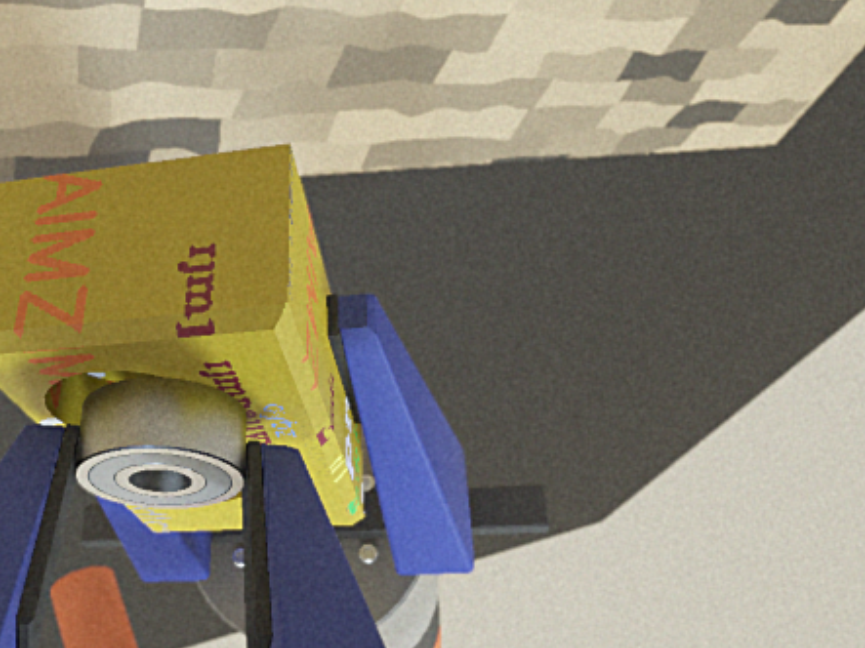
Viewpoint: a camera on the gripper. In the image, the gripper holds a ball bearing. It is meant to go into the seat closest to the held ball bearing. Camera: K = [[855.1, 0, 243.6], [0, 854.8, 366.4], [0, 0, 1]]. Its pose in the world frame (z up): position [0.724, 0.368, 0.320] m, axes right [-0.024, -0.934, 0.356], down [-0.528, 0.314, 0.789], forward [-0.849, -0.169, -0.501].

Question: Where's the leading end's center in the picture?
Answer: (164, 415)

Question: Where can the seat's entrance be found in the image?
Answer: (129, 409)

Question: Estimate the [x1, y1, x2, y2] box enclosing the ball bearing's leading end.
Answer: [82, 377, 246, 447]

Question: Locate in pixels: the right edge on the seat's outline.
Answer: (212, 417)

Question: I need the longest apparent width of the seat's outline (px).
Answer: 169 px

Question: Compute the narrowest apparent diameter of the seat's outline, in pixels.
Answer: 70 px

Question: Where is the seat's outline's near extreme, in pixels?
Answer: (131, 371)

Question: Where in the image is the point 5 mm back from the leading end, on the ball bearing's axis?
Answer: (162, 448)

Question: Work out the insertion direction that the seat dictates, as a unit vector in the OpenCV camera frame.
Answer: [0.04, -0.88, 0.47]

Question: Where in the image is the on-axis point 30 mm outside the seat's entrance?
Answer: (105, 626)

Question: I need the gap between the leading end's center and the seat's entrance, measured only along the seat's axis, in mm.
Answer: 0 mm

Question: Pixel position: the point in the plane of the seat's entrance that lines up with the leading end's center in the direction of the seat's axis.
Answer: (165, 413)

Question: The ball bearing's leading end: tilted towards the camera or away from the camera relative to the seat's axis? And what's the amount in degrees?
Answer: Away, 0.6 degrees

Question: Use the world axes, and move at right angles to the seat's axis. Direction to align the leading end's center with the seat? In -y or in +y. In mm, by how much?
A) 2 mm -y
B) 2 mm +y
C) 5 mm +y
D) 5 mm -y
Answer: C

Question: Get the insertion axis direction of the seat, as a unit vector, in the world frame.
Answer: [0.07, -0.39, -0.92]

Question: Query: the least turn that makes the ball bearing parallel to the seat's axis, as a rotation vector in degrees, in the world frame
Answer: [-1, 0, 0]

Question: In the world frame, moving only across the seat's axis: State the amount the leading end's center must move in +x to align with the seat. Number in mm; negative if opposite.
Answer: 1

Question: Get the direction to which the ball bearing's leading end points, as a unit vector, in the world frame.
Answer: [0.06, -0.37, -0.93]
